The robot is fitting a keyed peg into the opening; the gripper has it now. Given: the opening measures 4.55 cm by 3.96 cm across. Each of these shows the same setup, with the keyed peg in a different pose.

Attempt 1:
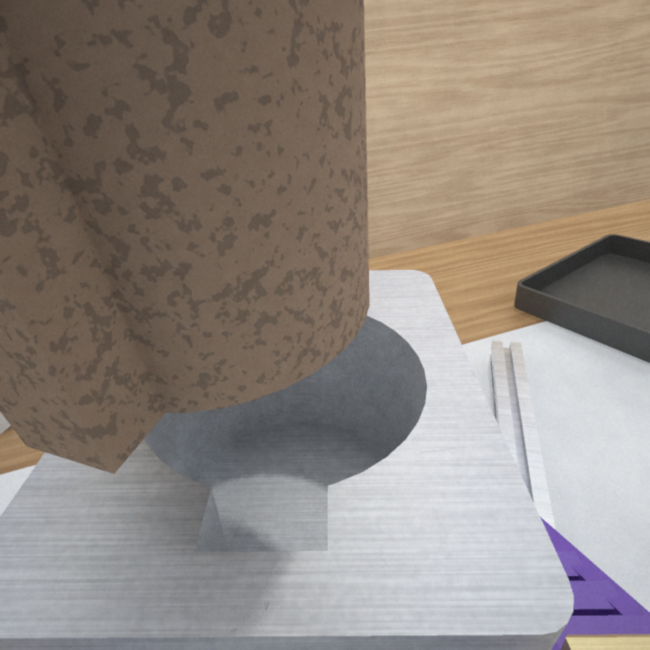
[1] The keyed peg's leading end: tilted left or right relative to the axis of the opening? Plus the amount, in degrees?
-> 4° right
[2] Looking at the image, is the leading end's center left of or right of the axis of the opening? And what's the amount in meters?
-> 0.0069 m left
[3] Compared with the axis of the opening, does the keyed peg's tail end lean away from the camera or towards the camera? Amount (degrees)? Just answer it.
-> 2° towards
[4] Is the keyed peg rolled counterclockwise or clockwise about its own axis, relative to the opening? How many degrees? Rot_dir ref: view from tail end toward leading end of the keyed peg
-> 20° clockwise
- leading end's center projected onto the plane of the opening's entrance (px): [235, 376]

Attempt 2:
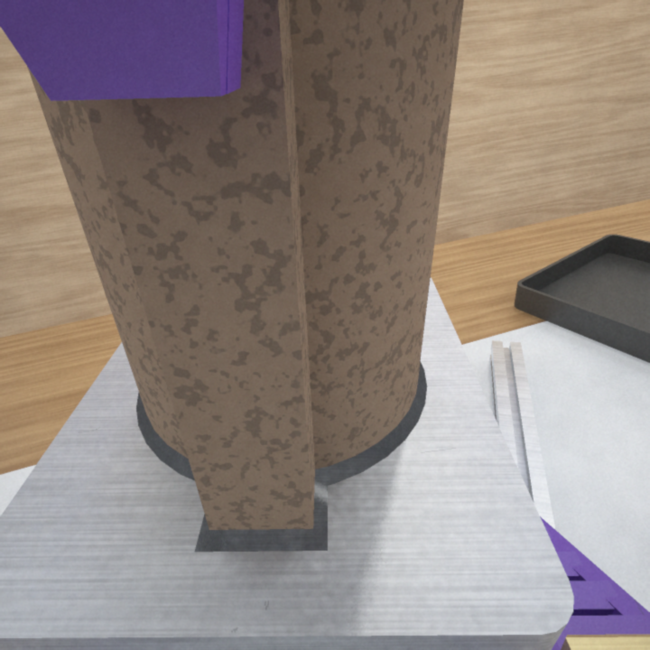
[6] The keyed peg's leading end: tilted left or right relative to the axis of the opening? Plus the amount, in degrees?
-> 0°
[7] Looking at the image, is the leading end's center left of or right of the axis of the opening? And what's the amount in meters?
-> 0.0000 m
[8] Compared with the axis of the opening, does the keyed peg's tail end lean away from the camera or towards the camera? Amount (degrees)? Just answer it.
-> 0°
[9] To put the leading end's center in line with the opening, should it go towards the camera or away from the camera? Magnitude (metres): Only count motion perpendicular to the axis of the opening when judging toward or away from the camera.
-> 0.0000 m
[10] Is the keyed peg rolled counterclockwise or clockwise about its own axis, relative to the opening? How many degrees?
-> 0°
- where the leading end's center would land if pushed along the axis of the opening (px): [284, 372]

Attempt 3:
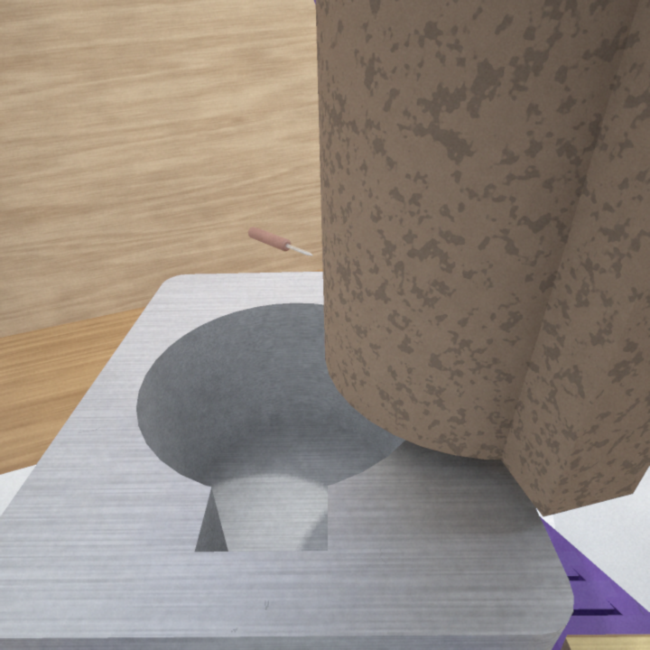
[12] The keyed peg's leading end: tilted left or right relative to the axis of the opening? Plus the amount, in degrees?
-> 0°
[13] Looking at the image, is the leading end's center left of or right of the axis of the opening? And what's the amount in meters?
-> 0.0241 m right
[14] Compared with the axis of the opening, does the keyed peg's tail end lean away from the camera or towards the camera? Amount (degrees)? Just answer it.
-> 0°
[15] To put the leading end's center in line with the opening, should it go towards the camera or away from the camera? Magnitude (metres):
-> 0.0032 m towards
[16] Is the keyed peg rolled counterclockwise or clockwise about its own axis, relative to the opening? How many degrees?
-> 14° counterclockwise
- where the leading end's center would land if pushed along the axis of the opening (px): [455, 367]

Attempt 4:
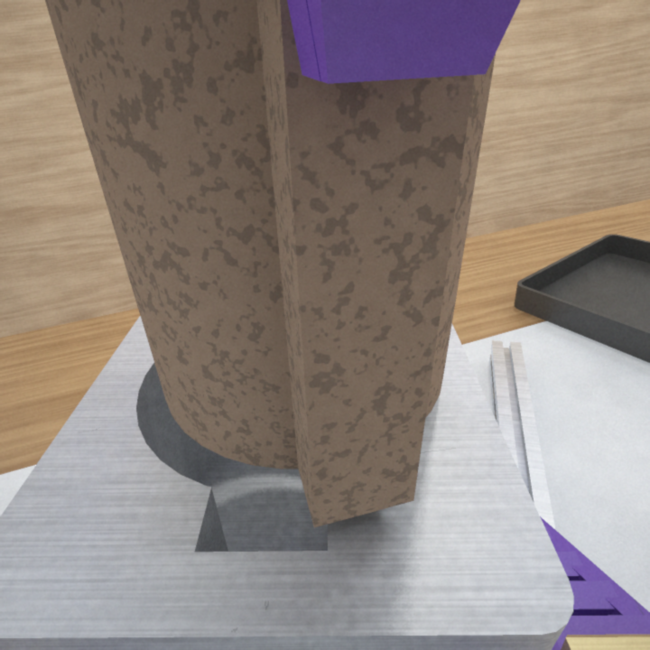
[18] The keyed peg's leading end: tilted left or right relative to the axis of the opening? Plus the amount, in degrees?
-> 0°
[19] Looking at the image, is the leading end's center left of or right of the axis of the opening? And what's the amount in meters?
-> 0.0030 m right
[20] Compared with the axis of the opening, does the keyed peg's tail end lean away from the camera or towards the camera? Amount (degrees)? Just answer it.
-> 0°
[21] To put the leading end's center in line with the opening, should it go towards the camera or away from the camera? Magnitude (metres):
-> 0.0007 m away
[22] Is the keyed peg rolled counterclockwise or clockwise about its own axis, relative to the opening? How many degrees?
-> 16° counterclockwise
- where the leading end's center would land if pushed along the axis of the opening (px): [305, 373]

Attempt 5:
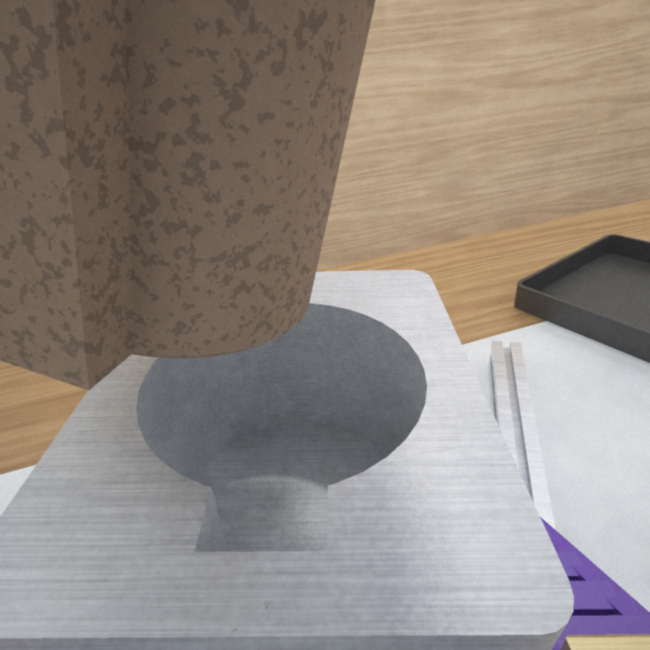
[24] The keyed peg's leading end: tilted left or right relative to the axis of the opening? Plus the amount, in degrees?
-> 13° left
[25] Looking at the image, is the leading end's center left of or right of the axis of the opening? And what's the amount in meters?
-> 0.0123 m left
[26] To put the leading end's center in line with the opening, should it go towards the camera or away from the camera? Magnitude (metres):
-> 0.0103 m towards
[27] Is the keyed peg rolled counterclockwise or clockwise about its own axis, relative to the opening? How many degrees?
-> 13° clockwise
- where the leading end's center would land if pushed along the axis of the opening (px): [194, 347]

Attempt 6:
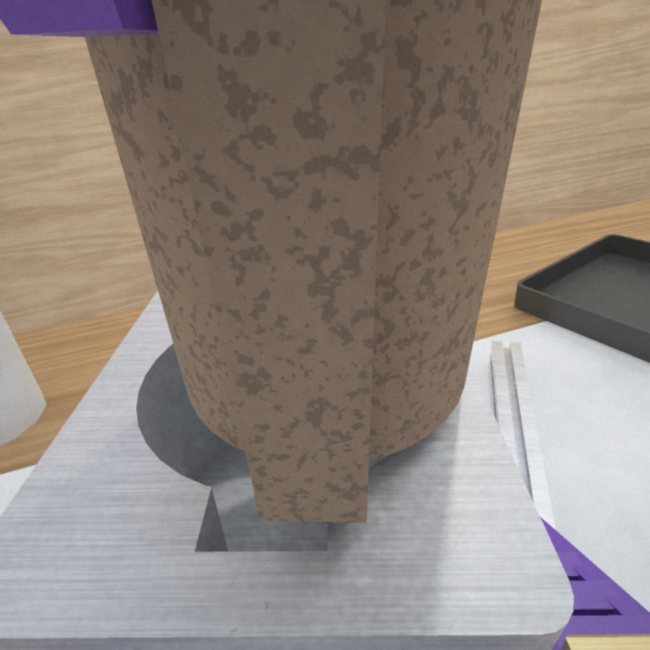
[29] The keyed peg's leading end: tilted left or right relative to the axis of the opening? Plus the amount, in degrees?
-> 1° right
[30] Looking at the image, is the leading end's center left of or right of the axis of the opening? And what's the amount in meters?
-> 0.0059 m right
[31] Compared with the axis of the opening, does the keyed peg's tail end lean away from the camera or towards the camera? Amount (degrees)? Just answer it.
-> 1° towards
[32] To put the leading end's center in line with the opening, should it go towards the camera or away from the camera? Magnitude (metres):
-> 0.0007 m away
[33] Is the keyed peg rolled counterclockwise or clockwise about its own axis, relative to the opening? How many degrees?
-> 3° clockwise
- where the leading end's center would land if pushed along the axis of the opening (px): [325, 372]

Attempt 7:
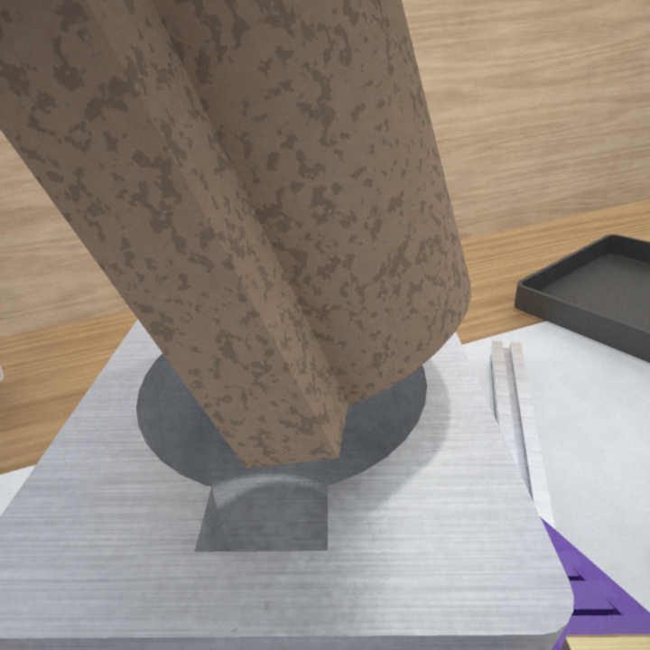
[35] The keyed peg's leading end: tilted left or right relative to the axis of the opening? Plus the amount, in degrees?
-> 20° right
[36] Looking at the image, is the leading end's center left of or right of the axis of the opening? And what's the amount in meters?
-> 0.0076 m right
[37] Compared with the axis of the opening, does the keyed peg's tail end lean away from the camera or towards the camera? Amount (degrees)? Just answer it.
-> 3° away
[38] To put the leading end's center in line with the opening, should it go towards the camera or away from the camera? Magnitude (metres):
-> 0.0025 m towards
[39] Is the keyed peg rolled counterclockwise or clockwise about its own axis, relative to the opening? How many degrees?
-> 10° clockwise
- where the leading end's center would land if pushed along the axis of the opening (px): [336, 358]

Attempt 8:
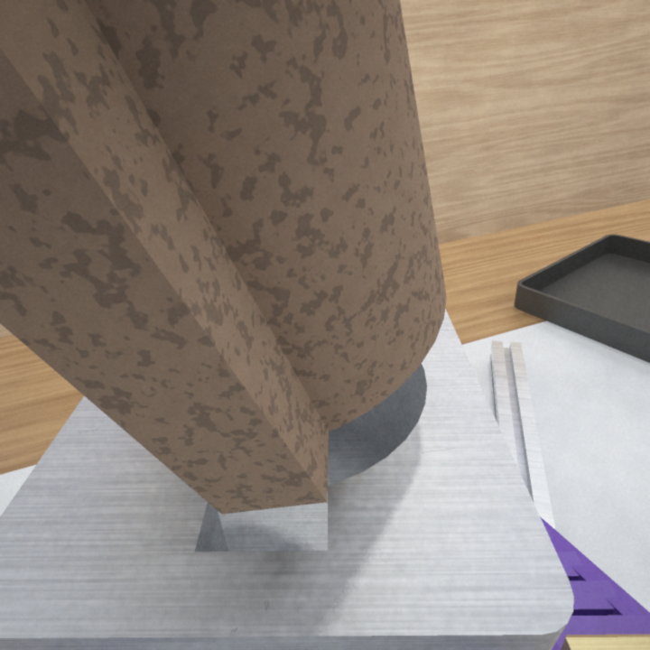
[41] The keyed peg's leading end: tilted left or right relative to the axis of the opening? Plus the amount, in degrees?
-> 17° right
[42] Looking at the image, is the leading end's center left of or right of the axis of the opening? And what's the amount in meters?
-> 0.0023 m right
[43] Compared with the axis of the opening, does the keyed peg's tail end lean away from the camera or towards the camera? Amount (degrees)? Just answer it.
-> 9° towards
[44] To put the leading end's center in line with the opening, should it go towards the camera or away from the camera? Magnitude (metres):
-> 0.0015 m away
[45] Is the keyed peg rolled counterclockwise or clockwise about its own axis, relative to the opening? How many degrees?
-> 3° clockwise
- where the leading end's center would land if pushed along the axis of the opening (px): [301, 377]
